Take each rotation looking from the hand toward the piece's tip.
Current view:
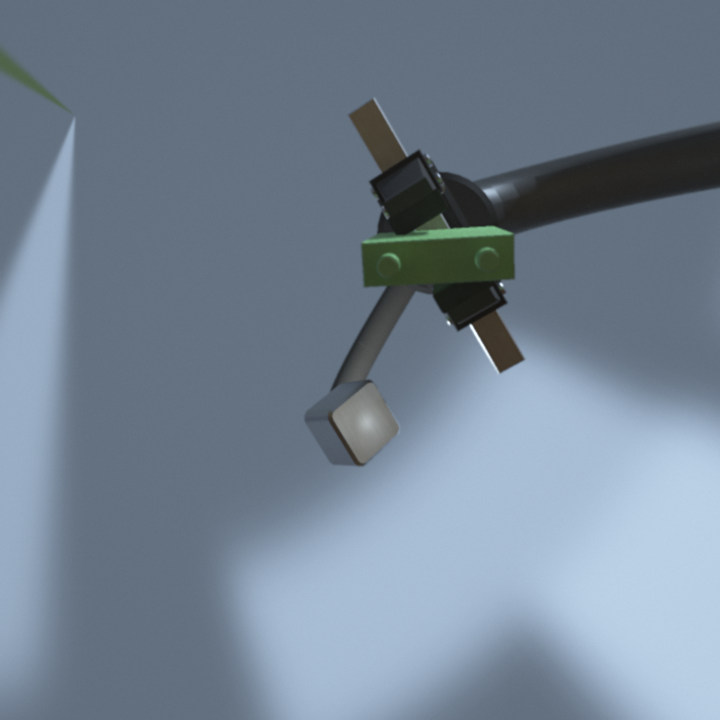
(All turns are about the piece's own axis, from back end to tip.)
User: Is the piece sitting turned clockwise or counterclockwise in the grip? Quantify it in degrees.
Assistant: counterclockwise, 27.8°
